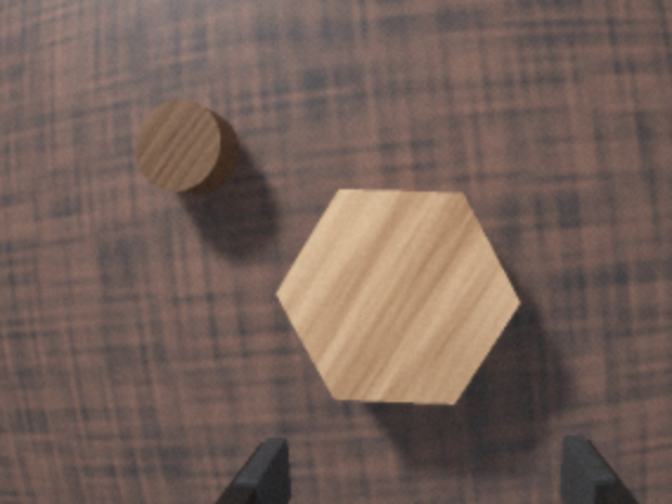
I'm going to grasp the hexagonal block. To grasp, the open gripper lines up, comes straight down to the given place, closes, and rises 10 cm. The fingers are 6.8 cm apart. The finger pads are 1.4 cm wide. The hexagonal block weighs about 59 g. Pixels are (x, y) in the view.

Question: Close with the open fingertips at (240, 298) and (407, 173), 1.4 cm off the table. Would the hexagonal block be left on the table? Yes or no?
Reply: Yes
